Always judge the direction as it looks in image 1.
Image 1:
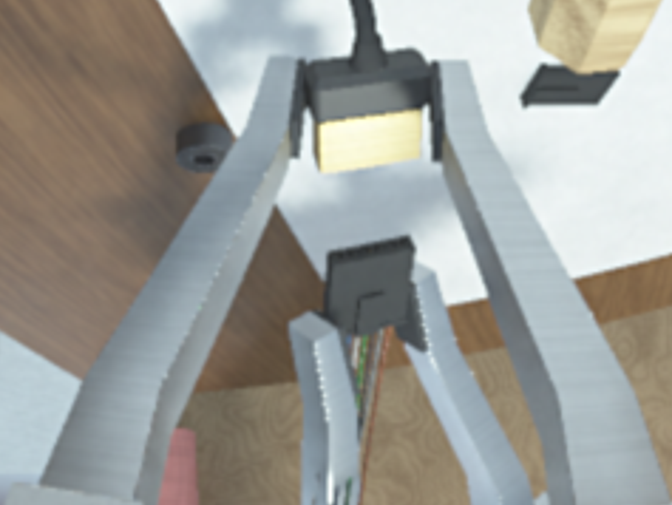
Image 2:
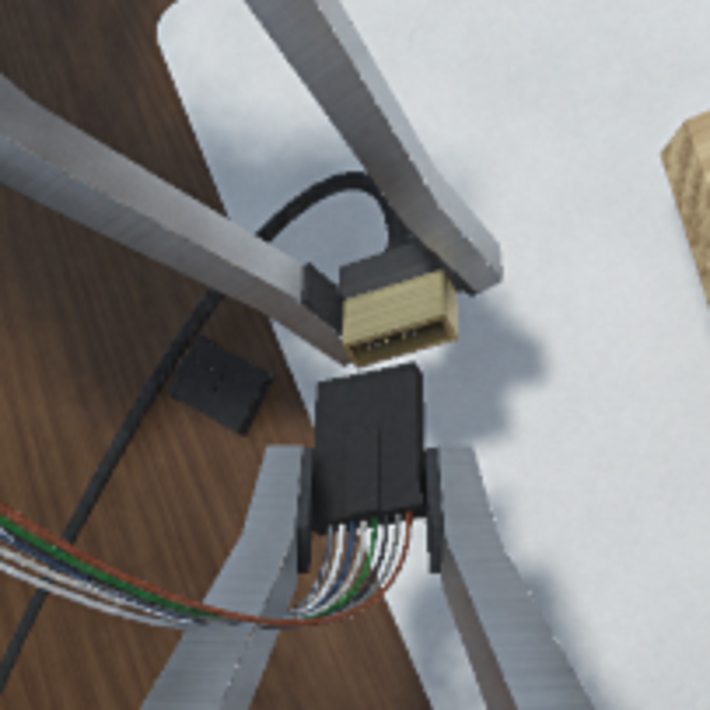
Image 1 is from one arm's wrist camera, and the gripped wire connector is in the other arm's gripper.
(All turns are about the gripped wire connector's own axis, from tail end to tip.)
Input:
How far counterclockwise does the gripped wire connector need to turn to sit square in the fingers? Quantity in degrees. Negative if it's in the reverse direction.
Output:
21
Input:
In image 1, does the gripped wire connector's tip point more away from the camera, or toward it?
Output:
toward
